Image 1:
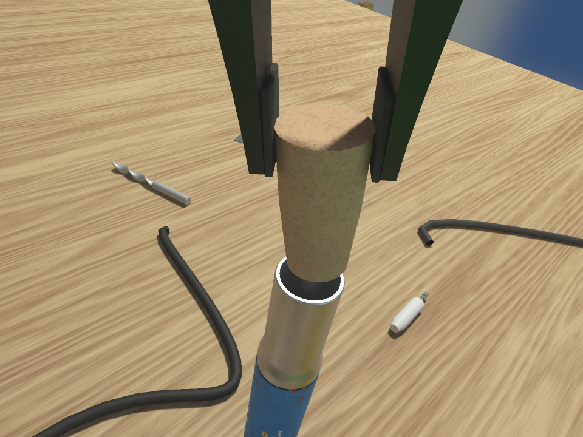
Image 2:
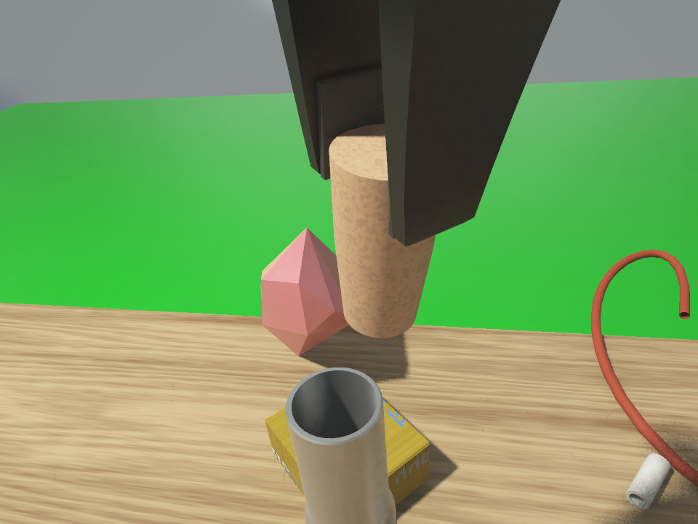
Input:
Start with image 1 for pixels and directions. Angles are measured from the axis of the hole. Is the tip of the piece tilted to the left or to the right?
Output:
The tip is tilted to the right.
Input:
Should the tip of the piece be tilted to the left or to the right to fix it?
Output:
The tip should be tilted to the left.
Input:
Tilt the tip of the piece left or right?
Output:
Left
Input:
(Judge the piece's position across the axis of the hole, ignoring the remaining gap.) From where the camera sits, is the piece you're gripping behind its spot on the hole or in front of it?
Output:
In front
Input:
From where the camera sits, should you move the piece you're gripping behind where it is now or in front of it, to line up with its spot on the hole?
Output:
Behind
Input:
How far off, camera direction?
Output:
14 mm too close to the camera.
